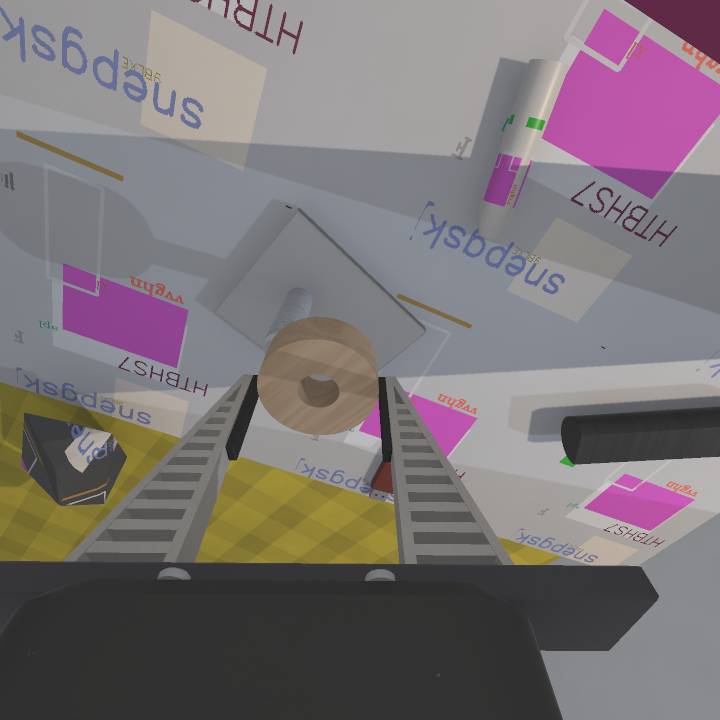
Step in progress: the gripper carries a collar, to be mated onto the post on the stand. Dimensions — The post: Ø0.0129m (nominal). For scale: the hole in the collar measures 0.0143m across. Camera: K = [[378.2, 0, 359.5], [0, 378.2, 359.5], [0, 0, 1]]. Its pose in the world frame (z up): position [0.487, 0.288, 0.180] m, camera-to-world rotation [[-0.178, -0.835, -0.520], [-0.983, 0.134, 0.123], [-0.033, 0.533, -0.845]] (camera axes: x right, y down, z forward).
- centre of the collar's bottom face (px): (322, 365)
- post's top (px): (278, 349)
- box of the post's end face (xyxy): [264, 338, 292, 361]
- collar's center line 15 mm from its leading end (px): (318, 390)
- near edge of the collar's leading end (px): (338, 319)
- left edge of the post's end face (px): (265, 345)
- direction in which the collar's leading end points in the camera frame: [0.00, -0.56, 0.83]
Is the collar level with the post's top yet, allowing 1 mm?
no
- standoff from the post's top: 5.9 mm
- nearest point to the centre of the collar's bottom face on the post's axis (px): (275, 358)
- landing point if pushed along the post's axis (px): (323, 357)
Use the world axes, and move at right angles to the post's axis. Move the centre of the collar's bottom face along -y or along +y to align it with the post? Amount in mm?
+y, 16.5 mm
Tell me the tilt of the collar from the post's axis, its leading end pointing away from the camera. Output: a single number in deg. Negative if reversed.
-1
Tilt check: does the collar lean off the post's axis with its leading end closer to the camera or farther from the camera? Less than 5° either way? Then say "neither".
neither
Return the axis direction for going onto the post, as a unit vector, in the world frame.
[0.00, 0.00, -1.00]
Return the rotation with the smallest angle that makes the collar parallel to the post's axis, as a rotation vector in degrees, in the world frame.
[-2, 2, 0]
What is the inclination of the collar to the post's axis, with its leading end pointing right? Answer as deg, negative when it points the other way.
-2
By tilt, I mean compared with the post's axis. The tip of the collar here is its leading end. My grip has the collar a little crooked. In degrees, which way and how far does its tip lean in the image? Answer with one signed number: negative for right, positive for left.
2°
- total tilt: 3°
